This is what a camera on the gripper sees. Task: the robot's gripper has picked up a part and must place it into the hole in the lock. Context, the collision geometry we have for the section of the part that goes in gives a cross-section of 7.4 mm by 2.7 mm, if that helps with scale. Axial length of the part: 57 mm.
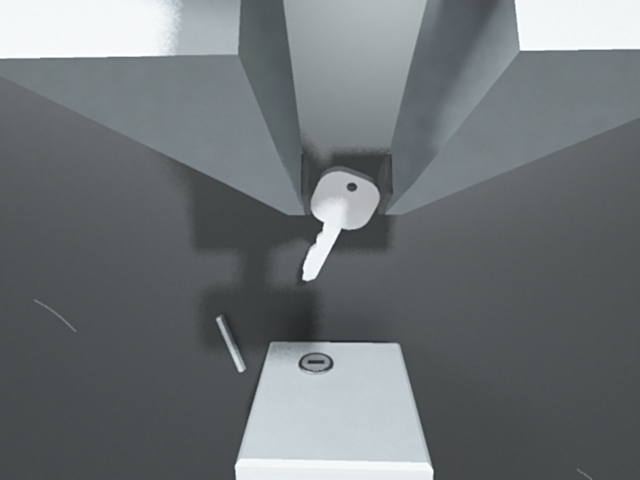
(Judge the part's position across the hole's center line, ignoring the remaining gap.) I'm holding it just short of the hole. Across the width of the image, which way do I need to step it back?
To the right.

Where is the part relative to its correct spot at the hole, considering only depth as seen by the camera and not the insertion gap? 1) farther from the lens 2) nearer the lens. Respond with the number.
2

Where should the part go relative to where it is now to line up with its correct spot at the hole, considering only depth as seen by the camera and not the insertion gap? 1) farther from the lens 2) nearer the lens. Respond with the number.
1

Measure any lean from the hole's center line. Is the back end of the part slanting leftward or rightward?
It slants rightward.

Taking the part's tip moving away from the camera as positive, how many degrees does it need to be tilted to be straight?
-25°
